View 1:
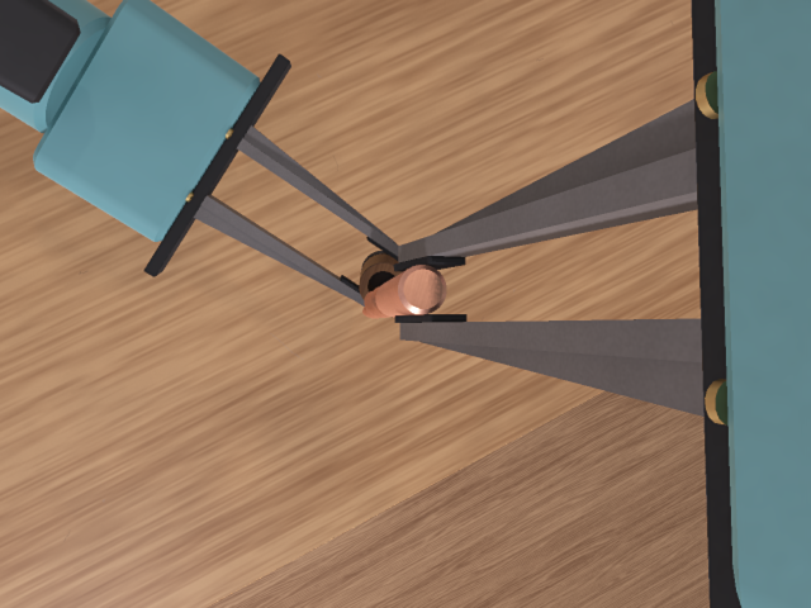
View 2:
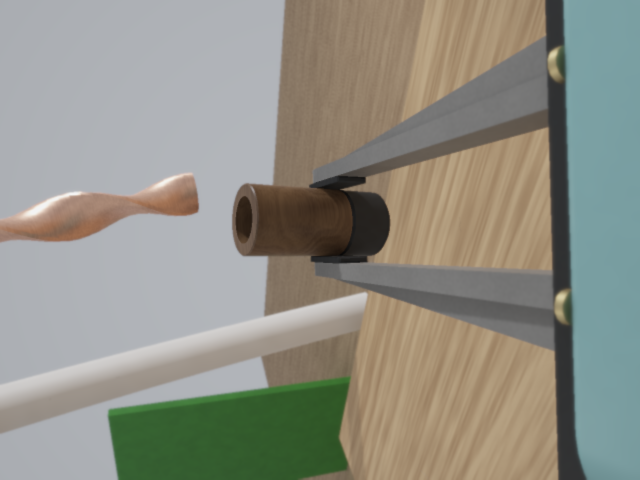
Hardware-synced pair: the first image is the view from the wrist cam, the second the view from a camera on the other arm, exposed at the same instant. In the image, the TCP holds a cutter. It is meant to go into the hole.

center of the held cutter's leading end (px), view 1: (373, 305)

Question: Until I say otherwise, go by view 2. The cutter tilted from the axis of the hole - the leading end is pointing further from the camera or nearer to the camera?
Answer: further

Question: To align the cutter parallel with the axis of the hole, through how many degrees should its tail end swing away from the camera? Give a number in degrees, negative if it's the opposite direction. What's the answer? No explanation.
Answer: 4
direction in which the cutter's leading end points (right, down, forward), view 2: [0.82, -0.24, 0.53]
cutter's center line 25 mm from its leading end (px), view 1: (379, 303)
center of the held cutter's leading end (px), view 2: (194, 193)
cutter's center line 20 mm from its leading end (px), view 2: (121, 207)
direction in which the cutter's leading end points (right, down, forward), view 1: [-0.15, 0.03, 0.99]
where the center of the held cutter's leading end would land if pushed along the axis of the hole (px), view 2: (244, 196)
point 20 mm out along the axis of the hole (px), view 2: (175, 217)
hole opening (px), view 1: (383, 286)
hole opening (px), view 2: (243, 219)

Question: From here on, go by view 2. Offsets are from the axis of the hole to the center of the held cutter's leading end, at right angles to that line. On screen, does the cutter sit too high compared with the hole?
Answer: Yes
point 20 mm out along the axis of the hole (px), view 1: (383, 294)

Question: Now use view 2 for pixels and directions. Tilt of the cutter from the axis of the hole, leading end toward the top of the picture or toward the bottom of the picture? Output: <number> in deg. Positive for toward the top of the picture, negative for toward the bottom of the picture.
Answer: 14

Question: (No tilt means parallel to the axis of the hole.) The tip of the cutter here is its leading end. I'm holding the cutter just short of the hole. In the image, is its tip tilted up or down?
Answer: Up
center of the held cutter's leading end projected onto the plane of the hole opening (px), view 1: (373, 298)
